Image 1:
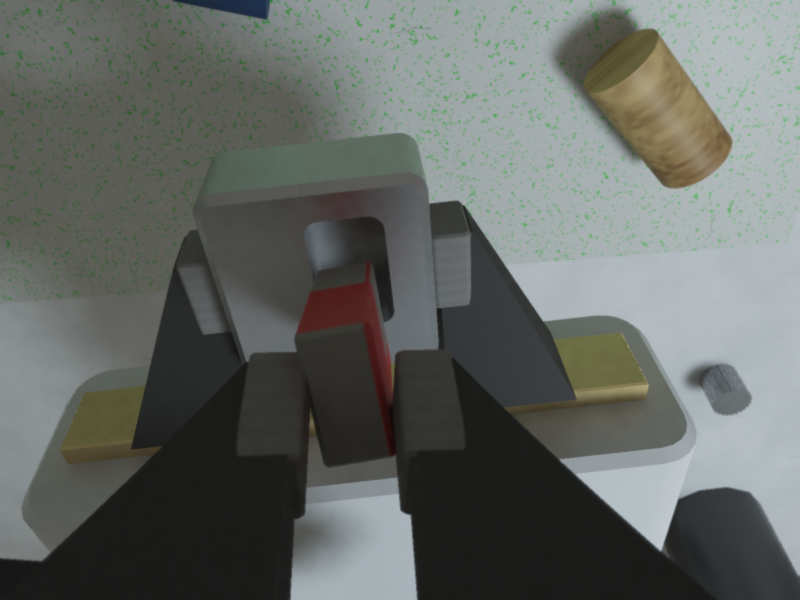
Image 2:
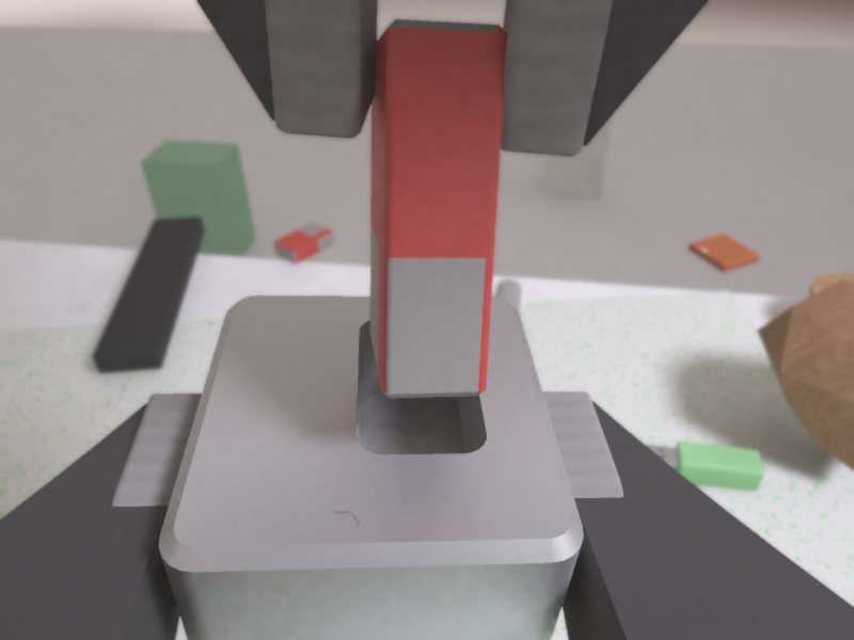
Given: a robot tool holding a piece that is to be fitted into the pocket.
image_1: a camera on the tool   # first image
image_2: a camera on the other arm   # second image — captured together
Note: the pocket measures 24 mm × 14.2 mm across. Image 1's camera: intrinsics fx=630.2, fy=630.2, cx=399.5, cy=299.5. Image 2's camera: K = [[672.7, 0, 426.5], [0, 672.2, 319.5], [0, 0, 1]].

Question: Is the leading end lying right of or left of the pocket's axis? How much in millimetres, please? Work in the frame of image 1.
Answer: right, 0.5 mm
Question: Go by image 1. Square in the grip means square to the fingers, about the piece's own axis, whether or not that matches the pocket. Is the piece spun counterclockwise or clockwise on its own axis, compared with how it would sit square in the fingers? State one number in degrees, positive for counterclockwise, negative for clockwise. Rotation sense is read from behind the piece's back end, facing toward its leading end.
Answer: 11
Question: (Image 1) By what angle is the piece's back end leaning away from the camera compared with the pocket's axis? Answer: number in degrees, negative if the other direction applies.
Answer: -20
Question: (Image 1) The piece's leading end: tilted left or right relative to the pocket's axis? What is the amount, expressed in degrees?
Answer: right, 2 degrees
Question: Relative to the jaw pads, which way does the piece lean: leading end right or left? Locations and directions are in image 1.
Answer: right
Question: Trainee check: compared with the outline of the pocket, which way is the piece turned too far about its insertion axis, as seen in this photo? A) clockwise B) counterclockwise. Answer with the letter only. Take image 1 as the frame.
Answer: B
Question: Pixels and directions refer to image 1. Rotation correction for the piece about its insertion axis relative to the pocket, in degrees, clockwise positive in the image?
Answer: +4
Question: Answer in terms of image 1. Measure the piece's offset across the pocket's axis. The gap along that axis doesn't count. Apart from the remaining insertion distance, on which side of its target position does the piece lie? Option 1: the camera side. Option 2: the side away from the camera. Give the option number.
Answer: 2
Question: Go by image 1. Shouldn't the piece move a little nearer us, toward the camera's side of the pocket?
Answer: Yes
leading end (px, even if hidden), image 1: (354, 317)
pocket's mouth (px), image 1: (351, 275)
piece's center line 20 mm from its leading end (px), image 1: (350, 361)
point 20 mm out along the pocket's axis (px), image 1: (352, 348)
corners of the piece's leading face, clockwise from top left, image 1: (320, 273), (368, 264), (387, 359), (341, 367)
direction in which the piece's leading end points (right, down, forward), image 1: [-0.04, -0.30, 0.95]
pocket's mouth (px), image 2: (417, 378)
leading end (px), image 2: (421, 363)
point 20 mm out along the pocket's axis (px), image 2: (426, 230)
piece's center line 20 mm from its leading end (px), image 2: (427, 174)
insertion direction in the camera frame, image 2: [-0.05, 0.80, 0.60]
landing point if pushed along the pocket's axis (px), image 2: (418, 405)
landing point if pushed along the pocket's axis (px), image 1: (354, 296)
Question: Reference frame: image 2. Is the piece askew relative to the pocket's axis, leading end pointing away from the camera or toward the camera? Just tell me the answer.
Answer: toward
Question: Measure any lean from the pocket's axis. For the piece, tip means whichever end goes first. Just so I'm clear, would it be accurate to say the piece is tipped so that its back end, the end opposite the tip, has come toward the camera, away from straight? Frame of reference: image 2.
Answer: No
